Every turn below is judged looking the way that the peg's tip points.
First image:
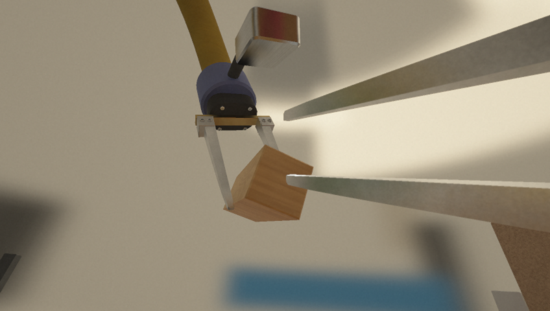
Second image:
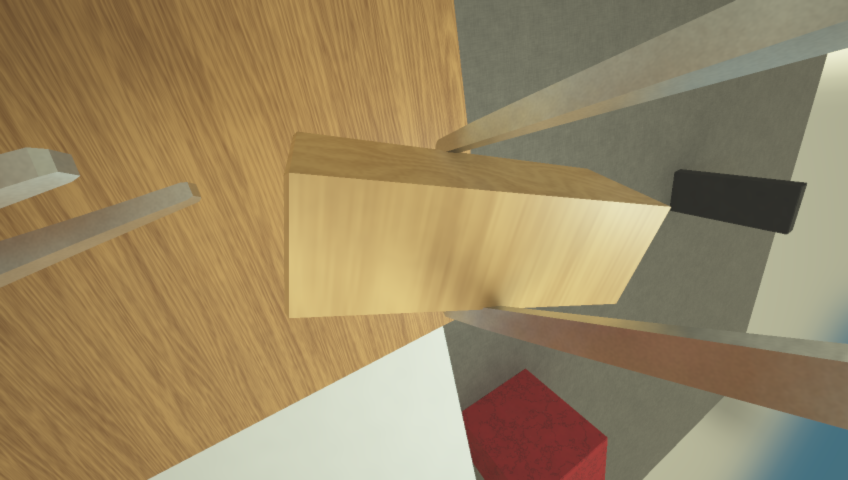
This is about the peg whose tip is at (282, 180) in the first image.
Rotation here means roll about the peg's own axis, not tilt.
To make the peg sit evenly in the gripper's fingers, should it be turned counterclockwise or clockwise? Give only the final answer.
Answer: Clockwise
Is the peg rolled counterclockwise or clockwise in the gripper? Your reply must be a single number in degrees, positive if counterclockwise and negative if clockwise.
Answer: 30.5
